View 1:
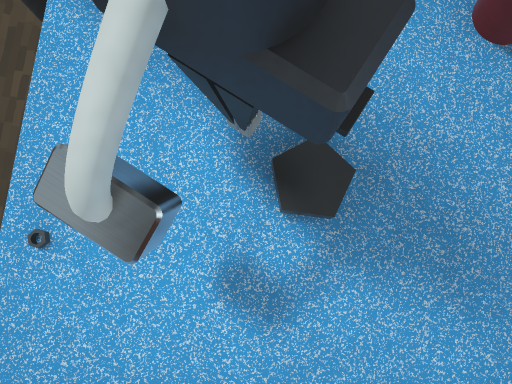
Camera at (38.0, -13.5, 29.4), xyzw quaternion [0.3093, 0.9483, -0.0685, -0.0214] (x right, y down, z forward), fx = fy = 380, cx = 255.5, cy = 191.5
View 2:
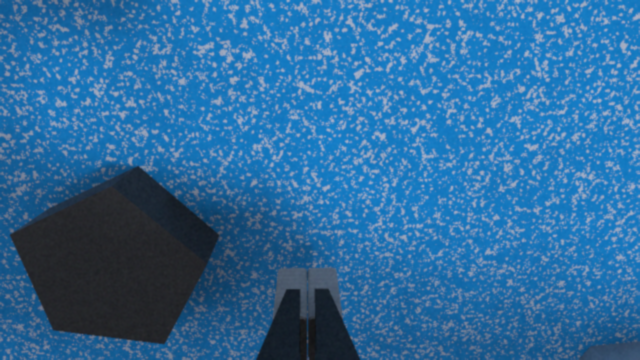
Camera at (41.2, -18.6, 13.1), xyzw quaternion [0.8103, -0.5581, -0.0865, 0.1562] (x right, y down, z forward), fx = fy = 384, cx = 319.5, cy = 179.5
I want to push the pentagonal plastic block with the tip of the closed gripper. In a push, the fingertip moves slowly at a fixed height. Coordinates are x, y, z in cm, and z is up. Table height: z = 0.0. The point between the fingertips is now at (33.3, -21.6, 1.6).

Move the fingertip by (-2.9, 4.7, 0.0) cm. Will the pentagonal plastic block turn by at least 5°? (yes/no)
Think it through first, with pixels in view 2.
The push goes from (307, 288) to (157, 314).
In view 2, it goes mostly left.
The center of mass is at (123, 259). Projected to the push's height, it's at (116, 268).
The push's line passes below the center of mass.
Pushing left, below the center of mass, turns it clockwise.
Answer: yes
